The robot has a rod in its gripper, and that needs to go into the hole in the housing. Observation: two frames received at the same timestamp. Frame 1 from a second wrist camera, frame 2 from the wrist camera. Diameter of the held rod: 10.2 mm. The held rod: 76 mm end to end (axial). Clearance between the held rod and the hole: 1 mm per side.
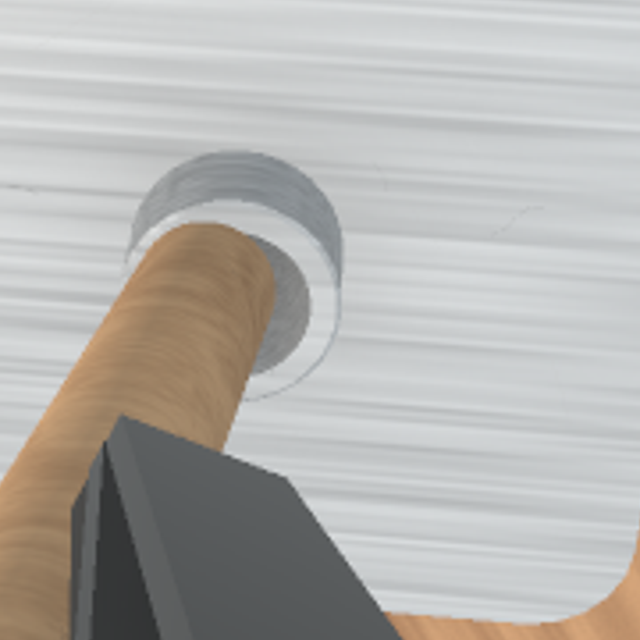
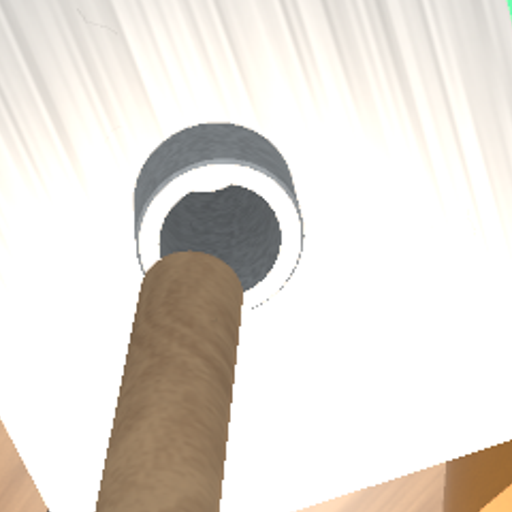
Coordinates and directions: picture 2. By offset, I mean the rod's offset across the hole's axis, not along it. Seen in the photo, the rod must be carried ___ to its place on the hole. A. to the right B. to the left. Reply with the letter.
A
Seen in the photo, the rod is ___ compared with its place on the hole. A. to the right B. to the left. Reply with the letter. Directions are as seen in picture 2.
B
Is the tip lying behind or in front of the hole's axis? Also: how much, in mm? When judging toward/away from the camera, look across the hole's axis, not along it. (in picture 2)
2.5 mm behind
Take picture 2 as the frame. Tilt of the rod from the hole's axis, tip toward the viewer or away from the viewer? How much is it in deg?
6.6° toward
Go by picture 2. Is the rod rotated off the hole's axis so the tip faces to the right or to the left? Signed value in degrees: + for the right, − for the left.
8.7
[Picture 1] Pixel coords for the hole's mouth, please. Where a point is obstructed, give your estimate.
(229, 306)
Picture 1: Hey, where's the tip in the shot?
(205, 290)
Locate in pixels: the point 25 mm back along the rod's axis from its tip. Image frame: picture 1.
(153, 396)
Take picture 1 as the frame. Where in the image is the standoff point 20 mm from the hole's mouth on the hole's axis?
(213, 435)
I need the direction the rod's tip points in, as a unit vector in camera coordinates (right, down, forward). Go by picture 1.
[0.17, -0.29, 0.94]
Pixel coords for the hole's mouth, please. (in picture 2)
(220, 242)
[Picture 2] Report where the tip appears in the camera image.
(191, 296)
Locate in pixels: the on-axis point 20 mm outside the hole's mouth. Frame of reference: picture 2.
(234, 336)
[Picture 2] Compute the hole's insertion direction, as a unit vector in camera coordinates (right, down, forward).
[0.00, -0.60, 0.80]
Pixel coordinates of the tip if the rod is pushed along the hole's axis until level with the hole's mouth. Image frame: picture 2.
(188, 270)
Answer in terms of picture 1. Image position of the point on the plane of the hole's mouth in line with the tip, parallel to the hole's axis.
(210, 256)
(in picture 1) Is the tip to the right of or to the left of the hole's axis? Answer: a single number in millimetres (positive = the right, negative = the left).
-1.9
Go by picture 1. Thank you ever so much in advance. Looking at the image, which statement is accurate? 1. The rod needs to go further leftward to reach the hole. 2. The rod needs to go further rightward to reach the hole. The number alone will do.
2
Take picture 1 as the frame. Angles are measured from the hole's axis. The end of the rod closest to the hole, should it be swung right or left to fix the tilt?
It should be swung left.
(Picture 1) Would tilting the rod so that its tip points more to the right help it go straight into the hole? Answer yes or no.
no
